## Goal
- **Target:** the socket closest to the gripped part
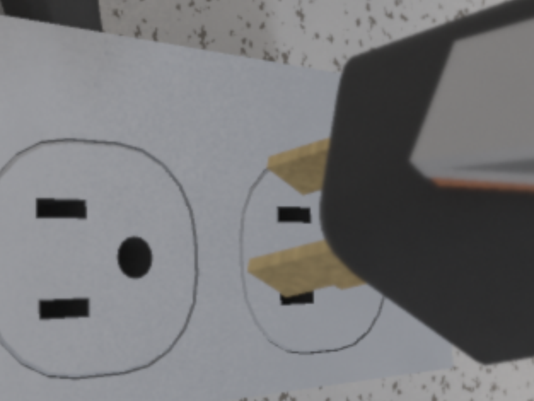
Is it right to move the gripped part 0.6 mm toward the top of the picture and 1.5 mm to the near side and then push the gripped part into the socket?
Not yet. Tilt the gripped part's rear end 8° toward the bottom of the picture and 7° to the near side, pivoting on its leading end. Roll it 26° counterclockwise, as seen from its rear end. Then make that move, and push it straight in.
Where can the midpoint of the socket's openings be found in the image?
[97, 258]
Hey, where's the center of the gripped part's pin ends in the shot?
[304, 247]
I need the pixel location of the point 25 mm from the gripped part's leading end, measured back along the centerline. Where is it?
[497, 197]
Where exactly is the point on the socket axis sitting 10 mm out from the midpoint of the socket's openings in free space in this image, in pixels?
[145, 254]
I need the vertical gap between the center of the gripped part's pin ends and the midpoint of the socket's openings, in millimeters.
36.3 mm
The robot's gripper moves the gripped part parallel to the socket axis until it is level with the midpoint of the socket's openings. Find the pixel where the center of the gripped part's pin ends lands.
[107, 261]
